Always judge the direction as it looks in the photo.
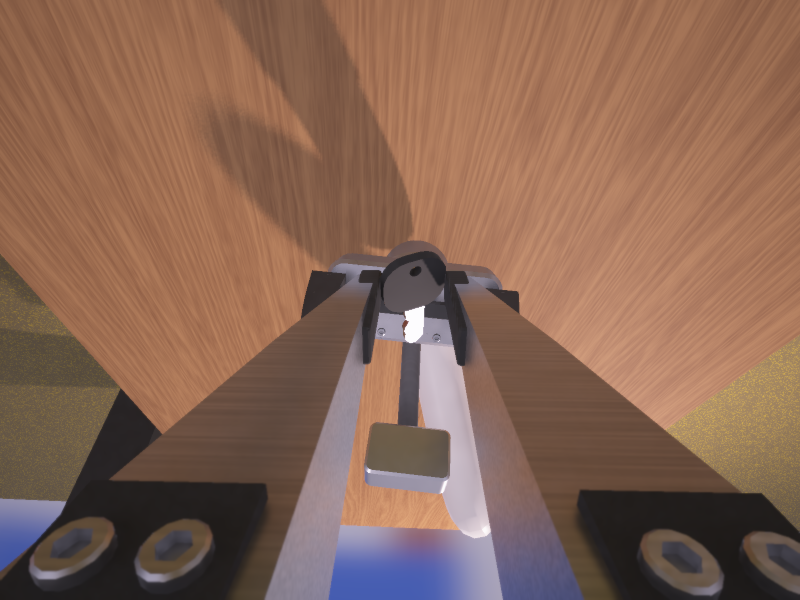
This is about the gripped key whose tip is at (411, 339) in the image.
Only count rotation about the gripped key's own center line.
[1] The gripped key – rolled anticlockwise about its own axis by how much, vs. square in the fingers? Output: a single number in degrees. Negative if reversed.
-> 23.3
